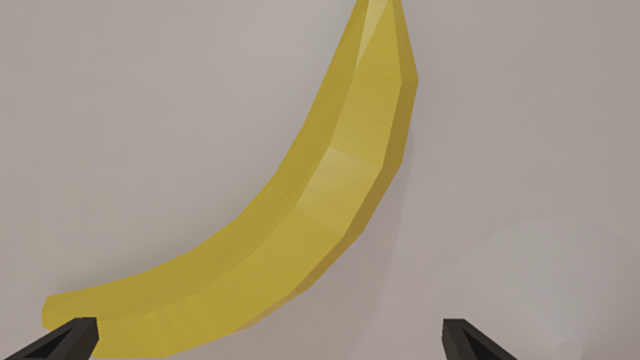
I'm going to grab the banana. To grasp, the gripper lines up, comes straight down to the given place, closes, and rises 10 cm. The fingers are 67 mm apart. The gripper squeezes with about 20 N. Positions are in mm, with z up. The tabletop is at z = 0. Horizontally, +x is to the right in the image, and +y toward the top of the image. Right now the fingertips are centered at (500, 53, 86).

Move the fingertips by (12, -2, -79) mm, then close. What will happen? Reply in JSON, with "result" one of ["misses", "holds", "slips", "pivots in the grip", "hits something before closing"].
{"result": "holds"}

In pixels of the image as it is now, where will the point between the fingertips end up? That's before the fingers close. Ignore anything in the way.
(327, 195)

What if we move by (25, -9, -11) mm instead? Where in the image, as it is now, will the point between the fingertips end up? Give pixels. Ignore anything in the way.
(389, 337)

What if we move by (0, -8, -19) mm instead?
(278, 313)

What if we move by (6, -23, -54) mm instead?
(309, 293)

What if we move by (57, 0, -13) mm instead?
(541, 295)
